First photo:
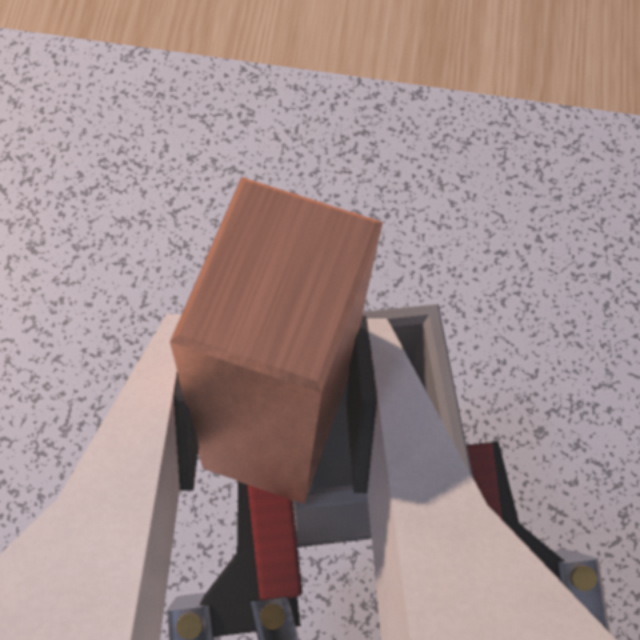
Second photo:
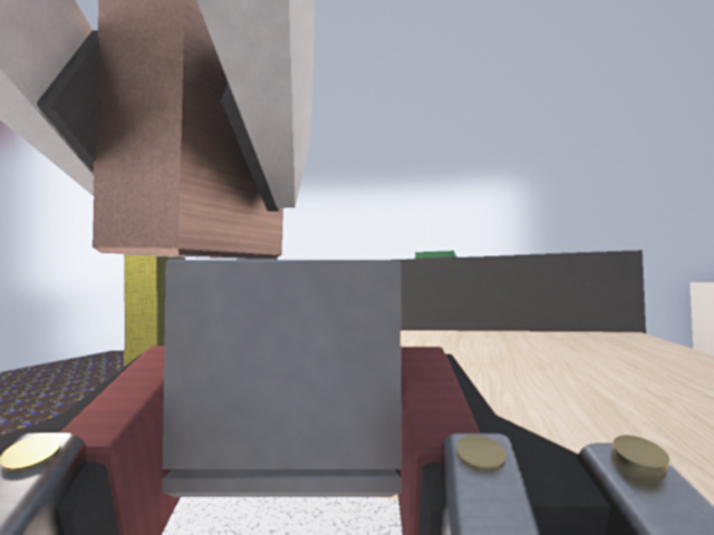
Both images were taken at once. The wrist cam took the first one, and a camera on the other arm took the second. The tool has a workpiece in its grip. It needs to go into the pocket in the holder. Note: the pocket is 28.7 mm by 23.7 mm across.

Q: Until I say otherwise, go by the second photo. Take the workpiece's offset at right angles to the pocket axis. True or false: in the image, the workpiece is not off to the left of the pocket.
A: False

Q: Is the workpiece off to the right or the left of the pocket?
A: It's off to the left.

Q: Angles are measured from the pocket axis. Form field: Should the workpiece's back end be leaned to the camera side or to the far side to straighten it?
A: The back end should be leaned 2° to the far side.
